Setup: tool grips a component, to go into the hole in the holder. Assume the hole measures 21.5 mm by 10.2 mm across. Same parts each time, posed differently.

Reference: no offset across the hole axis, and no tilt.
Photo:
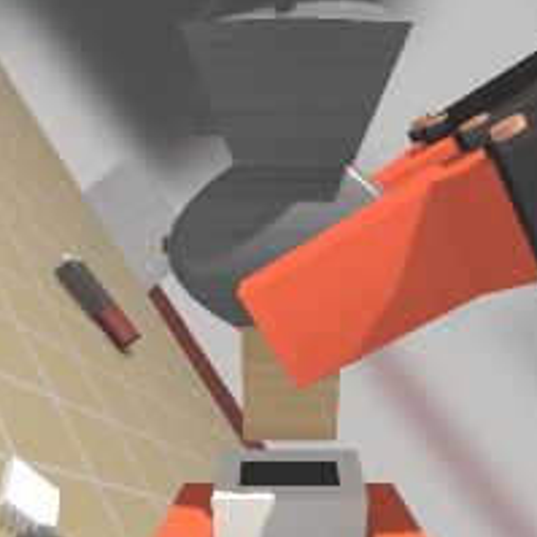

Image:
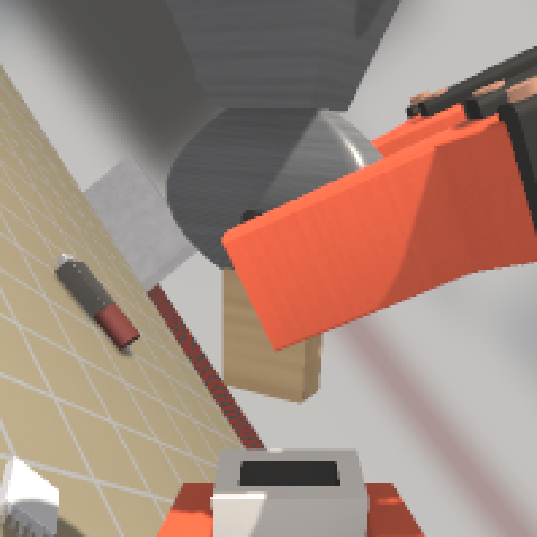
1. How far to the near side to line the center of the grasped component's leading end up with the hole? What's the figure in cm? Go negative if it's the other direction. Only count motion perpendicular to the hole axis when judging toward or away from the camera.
0.36
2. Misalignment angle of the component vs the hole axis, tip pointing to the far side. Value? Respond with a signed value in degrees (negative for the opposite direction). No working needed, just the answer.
-2
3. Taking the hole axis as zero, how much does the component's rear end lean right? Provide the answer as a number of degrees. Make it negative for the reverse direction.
2
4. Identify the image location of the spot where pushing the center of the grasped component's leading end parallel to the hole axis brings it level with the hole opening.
[270, 464]

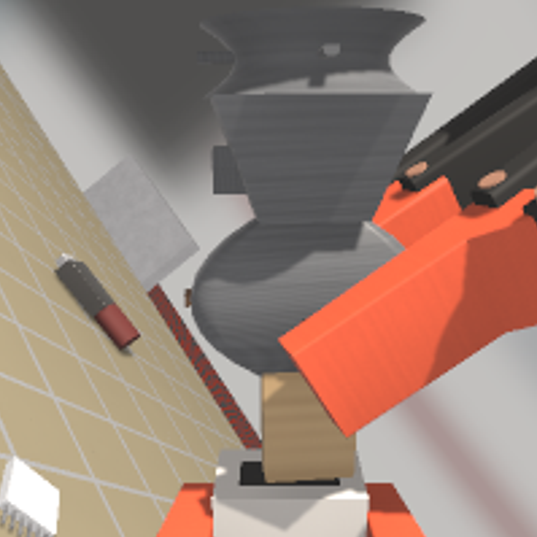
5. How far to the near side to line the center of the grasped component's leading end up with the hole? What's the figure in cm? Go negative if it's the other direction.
0.03
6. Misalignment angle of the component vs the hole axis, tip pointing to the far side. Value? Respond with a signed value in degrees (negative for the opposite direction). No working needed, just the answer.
-1
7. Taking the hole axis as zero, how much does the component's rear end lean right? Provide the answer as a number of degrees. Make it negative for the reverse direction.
-1
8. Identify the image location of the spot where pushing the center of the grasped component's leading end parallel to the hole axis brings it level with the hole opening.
[307, 472]

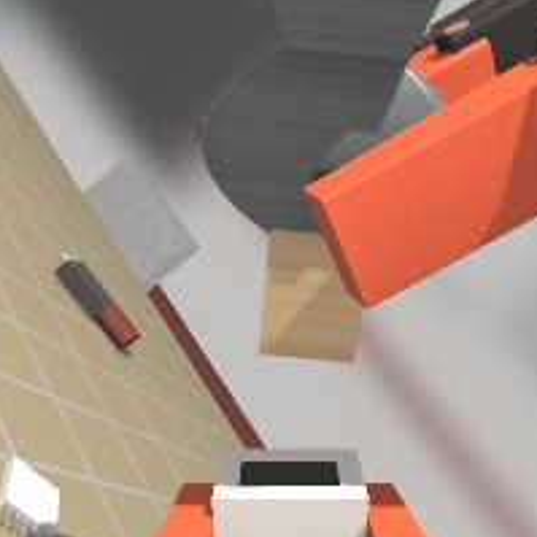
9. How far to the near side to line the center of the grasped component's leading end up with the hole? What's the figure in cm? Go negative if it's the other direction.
0.32
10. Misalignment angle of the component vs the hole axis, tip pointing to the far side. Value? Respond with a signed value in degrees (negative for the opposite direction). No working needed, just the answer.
3
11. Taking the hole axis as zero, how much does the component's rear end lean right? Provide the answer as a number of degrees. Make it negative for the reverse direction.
5
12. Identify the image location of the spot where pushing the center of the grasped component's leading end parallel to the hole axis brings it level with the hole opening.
[303, 465]

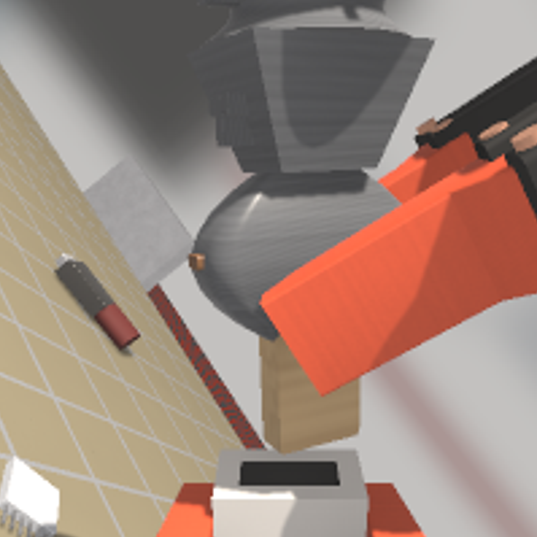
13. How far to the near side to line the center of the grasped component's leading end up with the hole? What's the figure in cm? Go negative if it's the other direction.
0.05
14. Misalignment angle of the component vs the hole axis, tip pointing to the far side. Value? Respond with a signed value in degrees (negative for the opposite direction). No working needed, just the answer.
-4
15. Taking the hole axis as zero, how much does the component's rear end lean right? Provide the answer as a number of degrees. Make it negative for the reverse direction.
-2
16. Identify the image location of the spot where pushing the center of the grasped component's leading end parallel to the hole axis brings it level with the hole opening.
[310, 471]

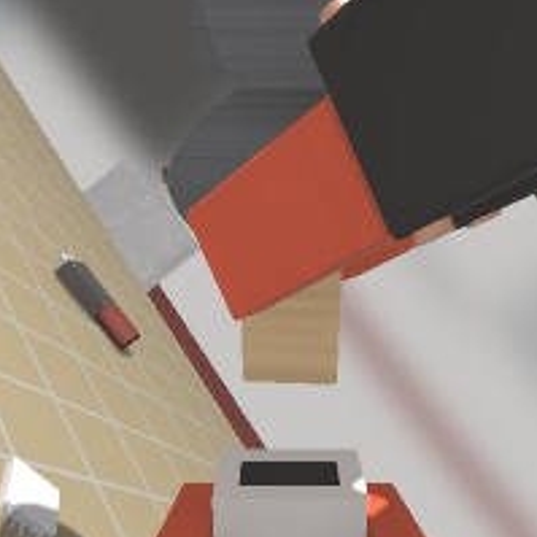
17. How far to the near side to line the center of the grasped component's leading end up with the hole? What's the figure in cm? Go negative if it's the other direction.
0.30
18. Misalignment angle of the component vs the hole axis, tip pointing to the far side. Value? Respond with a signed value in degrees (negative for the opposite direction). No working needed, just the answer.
0
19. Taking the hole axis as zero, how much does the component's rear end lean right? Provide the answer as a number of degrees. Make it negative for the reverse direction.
0
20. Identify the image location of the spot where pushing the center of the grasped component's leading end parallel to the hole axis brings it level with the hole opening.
[289, 465]

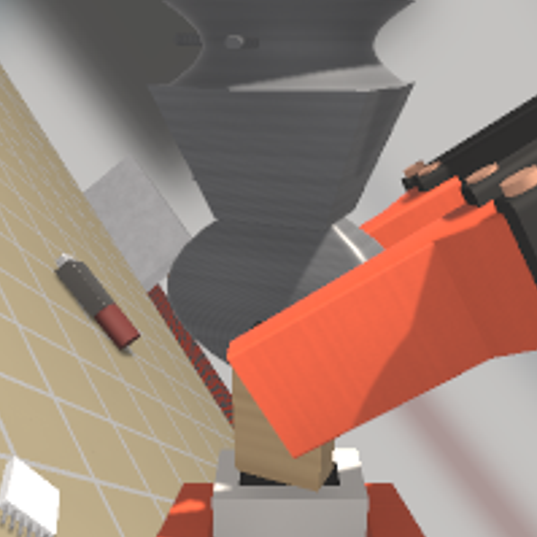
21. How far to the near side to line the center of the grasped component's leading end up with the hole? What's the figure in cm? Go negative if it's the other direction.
-0.31
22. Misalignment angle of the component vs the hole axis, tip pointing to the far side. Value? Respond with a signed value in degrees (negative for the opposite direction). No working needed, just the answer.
5
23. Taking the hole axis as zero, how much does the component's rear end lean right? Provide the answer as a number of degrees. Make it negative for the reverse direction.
0
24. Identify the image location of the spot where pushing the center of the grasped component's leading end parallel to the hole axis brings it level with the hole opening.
[283, 480]

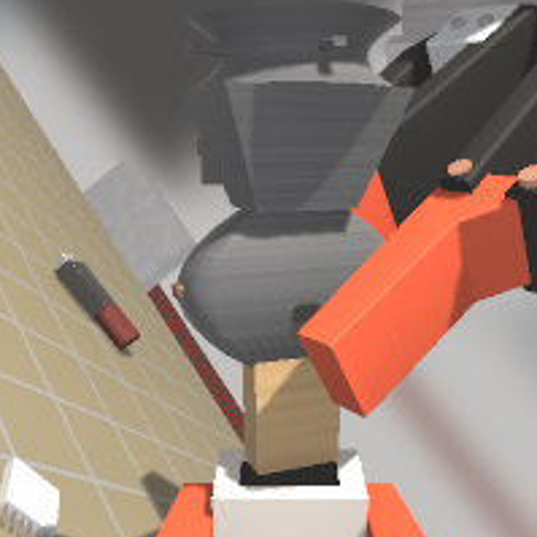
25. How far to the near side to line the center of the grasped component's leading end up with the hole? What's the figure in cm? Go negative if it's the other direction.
0.30
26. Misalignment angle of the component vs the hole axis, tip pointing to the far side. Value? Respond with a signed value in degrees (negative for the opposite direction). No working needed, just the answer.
-3
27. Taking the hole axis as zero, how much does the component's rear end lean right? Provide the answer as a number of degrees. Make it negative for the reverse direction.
0
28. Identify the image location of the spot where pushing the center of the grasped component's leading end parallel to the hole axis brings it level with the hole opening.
[291, 465]
